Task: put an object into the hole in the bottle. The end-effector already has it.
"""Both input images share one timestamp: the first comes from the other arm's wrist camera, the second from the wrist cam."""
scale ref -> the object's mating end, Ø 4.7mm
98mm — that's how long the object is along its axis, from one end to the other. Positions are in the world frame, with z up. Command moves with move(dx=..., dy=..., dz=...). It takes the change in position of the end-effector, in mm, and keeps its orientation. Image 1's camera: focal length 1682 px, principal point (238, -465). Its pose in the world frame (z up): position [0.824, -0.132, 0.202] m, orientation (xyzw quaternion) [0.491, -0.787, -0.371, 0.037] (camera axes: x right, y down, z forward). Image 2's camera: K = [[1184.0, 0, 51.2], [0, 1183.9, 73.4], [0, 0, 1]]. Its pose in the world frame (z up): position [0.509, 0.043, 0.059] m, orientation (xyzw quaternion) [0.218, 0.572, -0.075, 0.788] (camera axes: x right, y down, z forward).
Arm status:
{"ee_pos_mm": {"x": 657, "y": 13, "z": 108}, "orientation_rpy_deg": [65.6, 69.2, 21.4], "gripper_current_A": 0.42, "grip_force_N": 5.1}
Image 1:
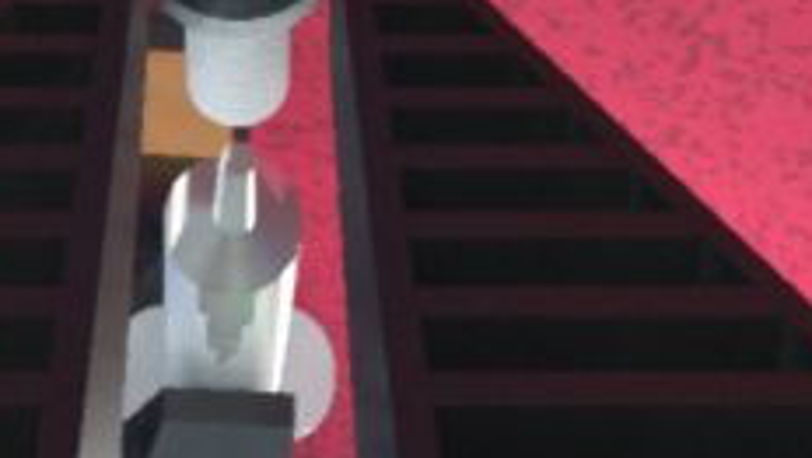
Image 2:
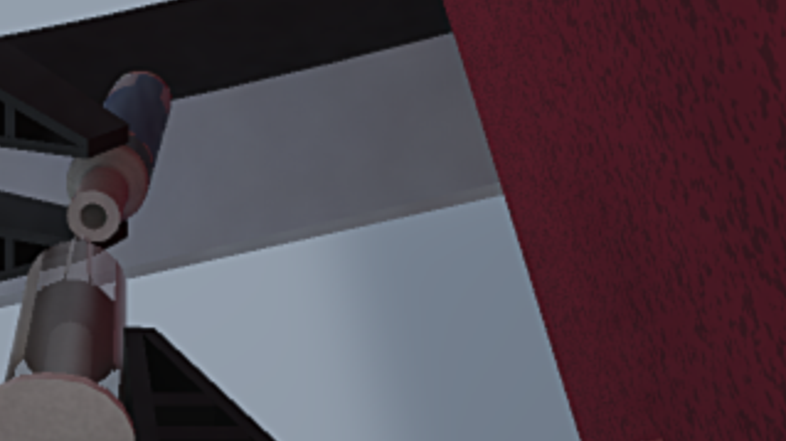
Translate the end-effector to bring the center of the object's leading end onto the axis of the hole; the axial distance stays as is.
move(dx=0, dy=0, dz=0)

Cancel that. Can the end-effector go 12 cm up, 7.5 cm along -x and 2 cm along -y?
move(dx=-75, dy=-20, dz=120)
